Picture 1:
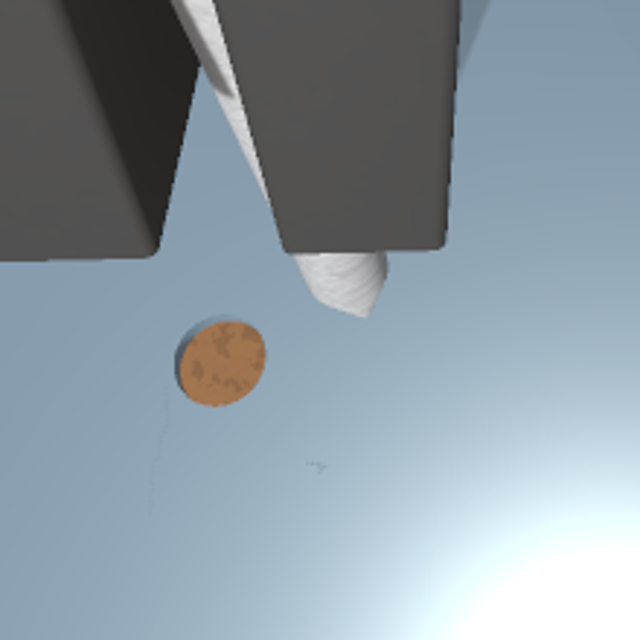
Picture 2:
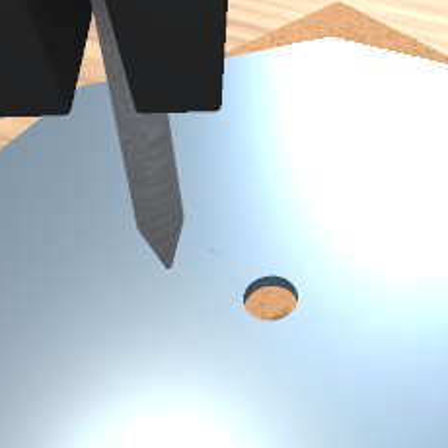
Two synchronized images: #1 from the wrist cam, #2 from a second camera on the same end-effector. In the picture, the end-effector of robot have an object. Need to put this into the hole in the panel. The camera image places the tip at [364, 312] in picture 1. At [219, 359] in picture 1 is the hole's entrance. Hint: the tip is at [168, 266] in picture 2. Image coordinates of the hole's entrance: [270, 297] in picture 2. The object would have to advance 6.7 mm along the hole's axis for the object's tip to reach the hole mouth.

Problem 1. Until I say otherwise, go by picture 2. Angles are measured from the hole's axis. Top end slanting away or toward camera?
toward

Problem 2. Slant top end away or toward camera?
away
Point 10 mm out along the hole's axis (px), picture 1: [182, 322]
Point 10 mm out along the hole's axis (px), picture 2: [266, 233]
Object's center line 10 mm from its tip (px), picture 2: [157, 203]
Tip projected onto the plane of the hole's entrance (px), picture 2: [174, 308]
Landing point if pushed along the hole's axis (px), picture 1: [379, 337]

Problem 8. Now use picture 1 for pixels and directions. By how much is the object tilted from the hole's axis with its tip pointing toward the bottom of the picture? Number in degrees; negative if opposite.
5

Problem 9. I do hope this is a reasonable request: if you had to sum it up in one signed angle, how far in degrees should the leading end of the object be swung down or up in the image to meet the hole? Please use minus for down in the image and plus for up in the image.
+5°
